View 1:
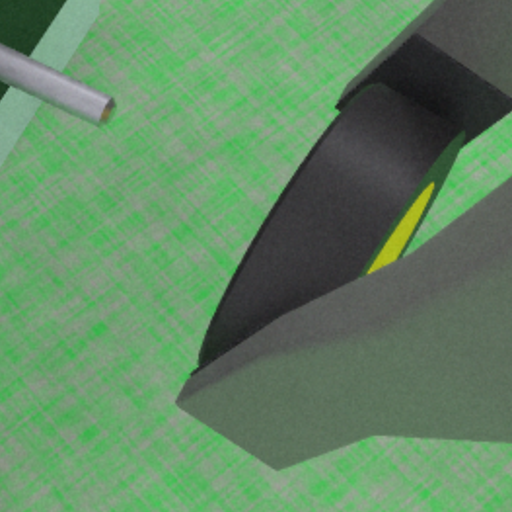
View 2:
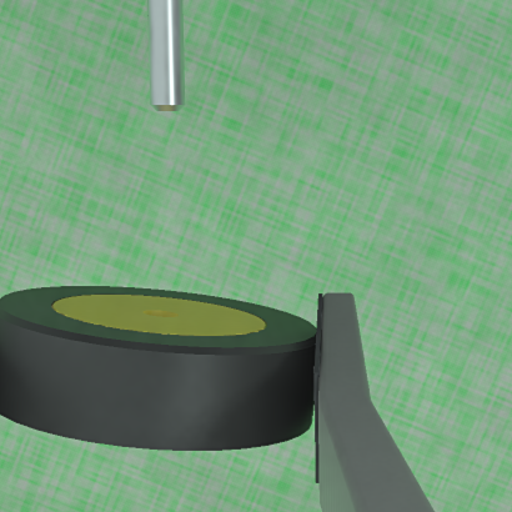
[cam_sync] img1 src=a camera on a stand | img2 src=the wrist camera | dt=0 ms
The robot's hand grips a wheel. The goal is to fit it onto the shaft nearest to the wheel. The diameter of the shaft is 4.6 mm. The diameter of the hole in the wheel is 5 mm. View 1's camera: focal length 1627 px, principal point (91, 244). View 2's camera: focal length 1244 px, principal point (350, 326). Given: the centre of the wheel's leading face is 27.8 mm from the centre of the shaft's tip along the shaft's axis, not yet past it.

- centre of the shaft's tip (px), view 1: (111, 114)
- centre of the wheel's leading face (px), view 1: (288, 229)
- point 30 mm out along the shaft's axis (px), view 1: (314, 210)
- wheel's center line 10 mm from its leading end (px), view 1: (353, 268)
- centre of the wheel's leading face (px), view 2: (160, 313)
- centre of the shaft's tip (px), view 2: (167, 111)
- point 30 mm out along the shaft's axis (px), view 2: (173, 334)
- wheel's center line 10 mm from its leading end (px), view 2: (154, 383)
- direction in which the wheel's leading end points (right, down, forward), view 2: [0.12, -0.98, -0.17]
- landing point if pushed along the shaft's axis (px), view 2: (155, 111)
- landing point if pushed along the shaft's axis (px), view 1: (102, 140)

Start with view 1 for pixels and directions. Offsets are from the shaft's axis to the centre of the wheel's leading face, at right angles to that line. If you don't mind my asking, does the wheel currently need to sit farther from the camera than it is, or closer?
closer

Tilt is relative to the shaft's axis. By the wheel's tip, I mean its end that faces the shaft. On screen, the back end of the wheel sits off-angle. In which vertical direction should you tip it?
Up

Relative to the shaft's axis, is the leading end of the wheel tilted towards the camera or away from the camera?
away

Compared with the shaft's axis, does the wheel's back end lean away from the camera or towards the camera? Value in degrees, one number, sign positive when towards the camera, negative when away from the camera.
3.5
